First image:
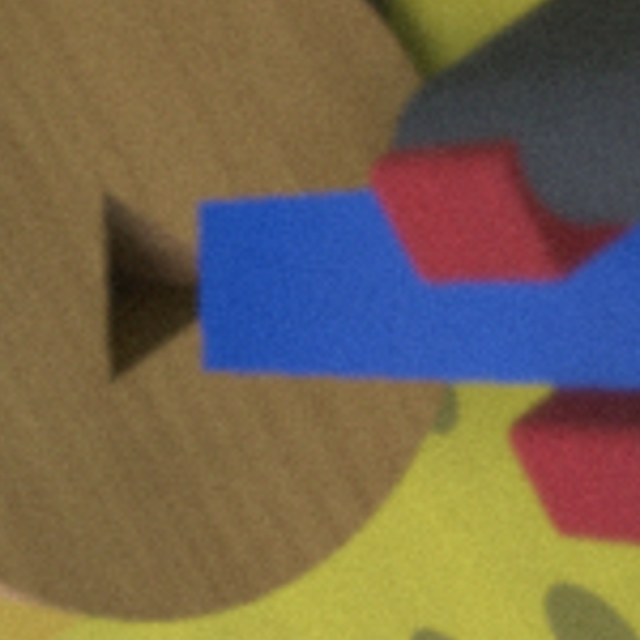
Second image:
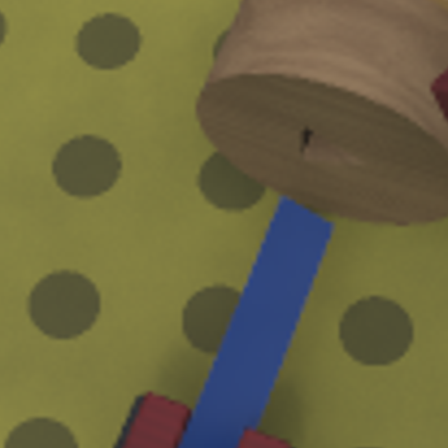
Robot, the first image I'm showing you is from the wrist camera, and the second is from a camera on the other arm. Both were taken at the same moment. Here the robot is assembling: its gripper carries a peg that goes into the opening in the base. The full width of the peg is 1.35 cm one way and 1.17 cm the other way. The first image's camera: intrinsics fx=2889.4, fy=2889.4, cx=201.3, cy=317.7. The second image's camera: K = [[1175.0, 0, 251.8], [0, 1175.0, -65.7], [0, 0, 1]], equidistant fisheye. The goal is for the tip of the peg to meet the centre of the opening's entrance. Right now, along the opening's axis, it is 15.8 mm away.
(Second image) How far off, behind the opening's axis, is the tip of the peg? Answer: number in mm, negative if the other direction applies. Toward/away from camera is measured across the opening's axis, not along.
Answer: -0.2
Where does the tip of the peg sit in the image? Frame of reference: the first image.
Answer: (242, 285)
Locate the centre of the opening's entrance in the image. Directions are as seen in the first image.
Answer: (156, 285)
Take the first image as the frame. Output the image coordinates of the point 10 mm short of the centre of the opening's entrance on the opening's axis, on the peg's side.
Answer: (211, 284)
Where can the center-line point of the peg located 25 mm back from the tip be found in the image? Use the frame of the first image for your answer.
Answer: (407, 282)
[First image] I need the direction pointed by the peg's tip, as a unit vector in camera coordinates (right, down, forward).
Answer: [-0.47, 0.00, 0.88]
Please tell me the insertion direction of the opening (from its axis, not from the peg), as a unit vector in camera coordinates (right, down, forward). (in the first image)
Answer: [-0.47, 0.00, 0.88]
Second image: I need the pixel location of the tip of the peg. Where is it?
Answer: (298, 213)
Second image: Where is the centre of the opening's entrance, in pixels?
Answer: (323, 150)
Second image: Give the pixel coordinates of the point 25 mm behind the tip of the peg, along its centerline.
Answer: (257, 320)
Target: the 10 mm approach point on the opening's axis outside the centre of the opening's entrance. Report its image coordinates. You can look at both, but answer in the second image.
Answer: (308, 190)
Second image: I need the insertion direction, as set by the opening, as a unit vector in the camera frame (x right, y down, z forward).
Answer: [0.35, -0.75, 0.55]
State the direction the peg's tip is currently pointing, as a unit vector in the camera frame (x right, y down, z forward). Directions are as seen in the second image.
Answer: [0.35, -0.75, 0.56]
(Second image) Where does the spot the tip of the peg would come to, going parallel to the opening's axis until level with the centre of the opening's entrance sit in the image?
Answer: (323, 150)
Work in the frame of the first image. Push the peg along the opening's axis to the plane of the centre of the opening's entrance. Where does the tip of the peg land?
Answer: (153, 286)
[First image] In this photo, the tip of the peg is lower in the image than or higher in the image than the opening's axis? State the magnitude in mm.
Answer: lower, 0.1 mm
